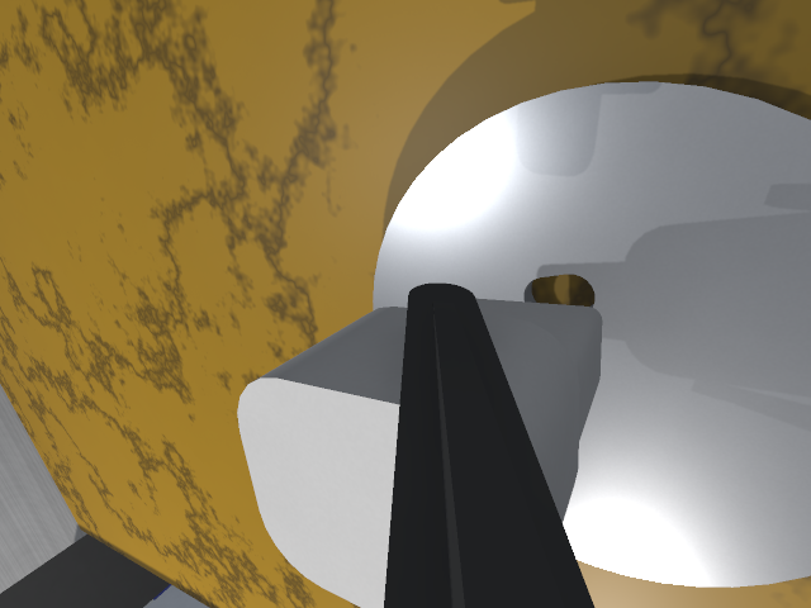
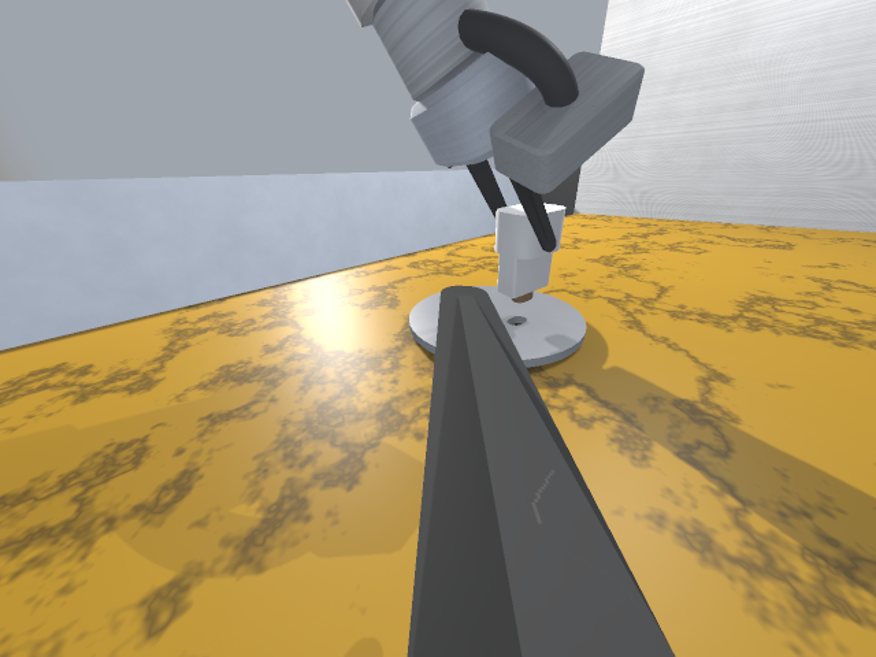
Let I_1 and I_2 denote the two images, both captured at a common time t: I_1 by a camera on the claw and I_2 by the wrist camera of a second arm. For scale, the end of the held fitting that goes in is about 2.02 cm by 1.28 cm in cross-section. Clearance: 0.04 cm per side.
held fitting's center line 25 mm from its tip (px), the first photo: (488, 364)
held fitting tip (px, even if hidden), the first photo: (520, 324)
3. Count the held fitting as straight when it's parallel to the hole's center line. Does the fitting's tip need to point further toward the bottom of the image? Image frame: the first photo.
No
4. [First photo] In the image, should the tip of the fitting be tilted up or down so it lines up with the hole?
up
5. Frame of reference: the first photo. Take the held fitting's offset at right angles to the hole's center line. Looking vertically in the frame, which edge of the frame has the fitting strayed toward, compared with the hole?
The bottom edge
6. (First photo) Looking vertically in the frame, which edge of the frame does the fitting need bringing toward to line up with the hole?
The top edge
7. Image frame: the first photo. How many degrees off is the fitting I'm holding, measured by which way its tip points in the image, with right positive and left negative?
-3°
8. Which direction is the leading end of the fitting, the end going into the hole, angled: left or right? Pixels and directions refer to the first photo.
left
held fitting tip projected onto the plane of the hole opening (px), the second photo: (519, 319)
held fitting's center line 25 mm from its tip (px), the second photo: (524, 271)
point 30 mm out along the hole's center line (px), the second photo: (520, 288)
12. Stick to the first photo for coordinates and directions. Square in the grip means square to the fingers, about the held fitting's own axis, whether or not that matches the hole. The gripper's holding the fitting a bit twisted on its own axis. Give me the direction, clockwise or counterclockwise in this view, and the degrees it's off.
Counterclockwise, 10°
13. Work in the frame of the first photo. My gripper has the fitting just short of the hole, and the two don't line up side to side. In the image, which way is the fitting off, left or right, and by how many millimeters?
Left, 4.1 mm
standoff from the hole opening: 19.5 mm
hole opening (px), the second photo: (517, 320)
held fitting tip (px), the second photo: (521, 298)
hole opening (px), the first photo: (557, 297)
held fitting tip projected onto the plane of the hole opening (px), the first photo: (543, 299)
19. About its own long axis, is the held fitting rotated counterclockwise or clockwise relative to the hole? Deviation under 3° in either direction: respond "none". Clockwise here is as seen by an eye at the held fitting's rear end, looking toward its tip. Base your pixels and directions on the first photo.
clockwise
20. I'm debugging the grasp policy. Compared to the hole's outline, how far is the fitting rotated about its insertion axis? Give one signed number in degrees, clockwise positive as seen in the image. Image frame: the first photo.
12°
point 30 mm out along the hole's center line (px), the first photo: (522, 339)
